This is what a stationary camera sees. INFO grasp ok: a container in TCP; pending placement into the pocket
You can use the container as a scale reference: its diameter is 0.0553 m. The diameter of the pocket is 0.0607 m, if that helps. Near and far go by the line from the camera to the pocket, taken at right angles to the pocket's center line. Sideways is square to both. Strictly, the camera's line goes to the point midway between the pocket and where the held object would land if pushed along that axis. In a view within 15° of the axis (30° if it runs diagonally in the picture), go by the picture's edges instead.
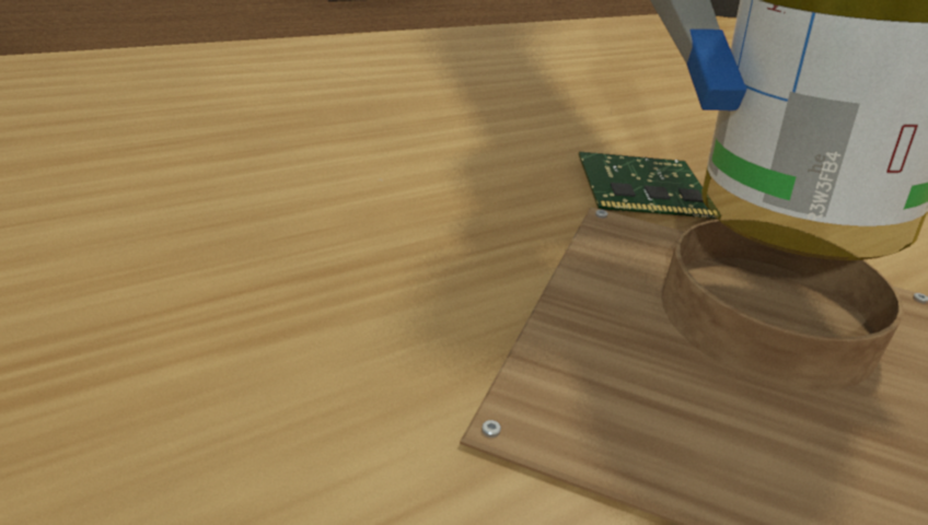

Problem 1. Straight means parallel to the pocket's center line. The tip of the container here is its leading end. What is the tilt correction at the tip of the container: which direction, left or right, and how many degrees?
Left, 5°
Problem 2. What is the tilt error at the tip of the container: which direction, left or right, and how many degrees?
Right, 5°
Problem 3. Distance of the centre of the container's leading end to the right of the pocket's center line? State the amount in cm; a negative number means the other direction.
-0.1
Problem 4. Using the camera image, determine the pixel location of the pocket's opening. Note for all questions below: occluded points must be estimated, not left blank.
(785, 271)
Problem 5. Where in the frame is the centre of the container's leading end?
(803, 214)
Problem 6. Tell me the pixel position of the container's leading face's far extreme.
(816, 182)
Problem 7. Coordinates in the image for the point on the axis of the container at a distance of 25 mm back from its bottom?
(828, 127)
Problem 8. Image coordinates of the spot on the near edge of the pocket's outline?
(765, 321)
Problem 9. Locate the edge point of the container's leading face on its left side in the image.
(710, 193)
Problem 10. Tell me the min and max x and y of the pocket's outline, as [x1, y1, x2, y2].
[679, 220, 898, 336]
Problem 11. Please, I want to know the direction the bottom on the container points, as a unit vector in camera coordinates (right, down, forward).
[-0.02, 0.87, 0.50]
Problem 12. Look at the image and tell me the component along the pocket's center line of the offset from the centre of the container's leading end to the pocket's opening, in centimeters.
1.9
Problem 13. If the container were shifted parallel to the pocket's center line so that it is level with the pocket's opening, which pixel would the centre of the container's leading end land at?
(781, 270)
